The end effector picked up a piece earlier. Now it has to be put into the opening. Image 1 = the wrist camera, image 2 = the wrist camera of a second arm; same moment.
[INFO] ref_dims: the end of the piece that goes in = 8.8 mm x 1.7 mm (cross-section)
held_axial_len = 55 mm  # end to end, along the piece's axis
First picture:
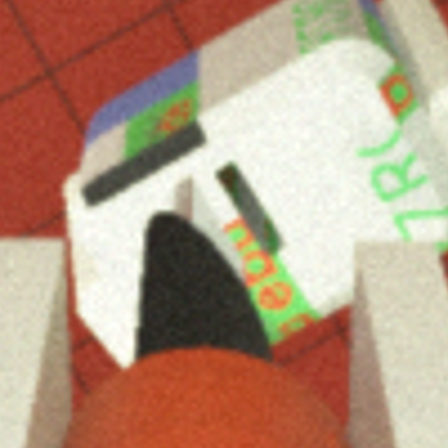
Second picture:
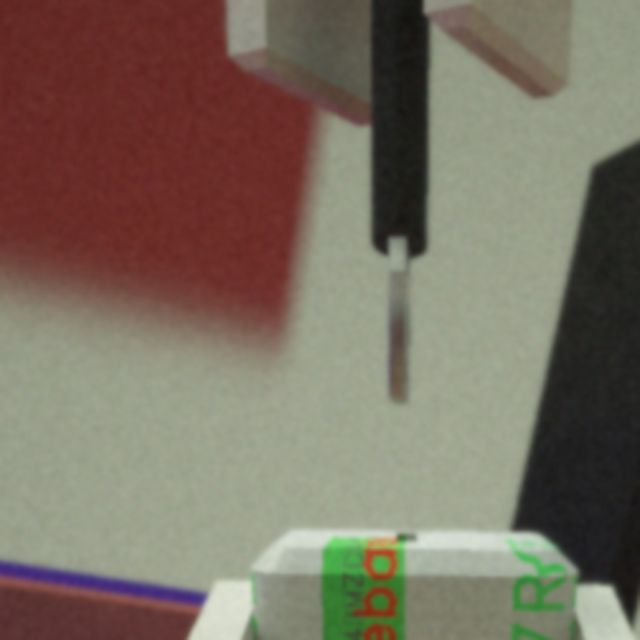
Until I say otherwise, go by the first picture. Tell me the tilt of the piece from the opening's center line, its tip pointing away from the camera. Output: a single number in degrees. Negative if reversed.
0

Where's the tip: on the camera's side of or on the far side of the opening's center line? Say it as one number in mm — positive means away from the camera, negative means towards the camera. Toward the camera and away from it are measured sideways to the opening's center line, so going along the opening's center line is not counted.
-4

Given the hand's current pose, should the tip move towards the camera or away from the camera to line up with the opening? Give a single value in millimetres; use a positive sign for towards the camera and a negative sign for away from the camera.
-4

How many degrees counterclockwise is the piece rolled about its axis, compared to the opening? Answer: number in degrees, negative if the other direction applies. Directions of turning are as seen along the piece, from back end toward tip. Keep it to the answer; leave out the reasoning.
-2

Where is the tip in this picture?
(209, 223)

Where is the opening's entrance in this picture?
(250, 210)

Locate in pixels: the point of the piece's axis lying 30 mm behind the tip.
(210, 401)

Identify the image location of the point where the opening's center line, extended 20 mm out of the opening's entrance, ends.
(256, 305)

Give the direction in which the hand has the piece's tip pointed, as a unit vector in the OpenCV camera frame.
[-0.01, -0.44, 0.90]

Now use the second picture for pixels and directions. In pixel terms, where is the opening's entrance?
(406, 537)

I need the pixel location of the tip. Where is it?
(399, 401)

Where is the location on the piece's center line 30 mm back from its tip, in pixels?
(400, 86)

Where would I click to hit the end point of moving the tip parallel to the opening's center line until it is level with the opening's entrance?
(398, 532)

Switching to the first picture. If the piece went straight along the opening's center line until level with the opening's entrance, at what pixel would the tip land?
(209, 163)

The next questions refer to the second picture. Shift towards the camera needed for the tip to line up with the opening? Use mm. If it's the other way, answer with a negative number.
5
